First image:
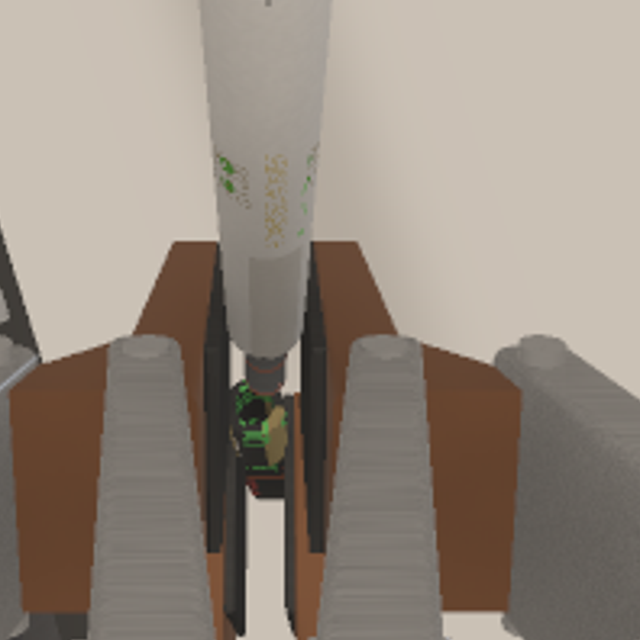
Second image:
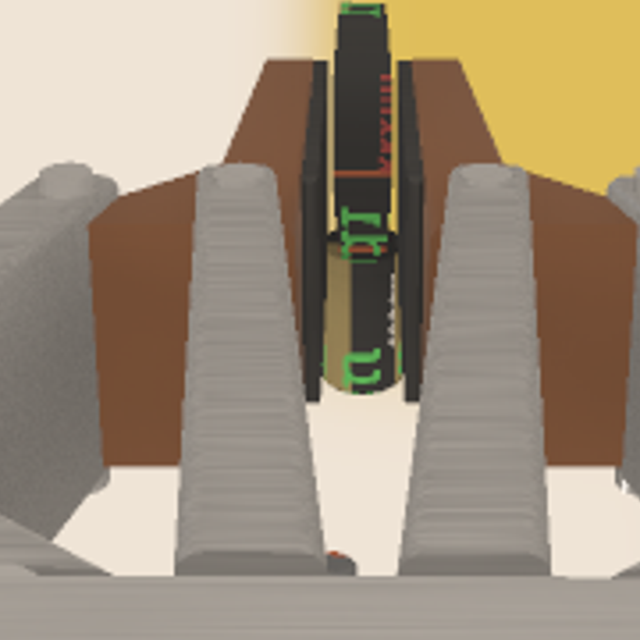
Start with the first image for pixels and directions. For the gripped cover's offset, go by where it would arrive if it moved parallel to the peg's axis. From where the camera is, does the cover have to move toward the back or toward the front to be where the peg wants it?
front
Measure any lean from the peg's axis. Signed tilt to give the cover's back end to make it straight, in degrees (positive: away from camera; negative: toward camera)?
+4°
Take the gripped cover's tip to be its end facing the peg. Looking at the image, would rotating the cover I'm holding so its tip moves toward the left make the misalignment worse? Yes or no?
Yes
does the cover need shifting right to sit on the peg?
yes
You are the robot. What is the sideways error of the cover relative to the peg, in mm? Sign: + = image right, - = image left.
-2 mm
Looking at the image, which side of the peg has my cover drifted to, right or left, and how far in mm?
Left, 2 mm
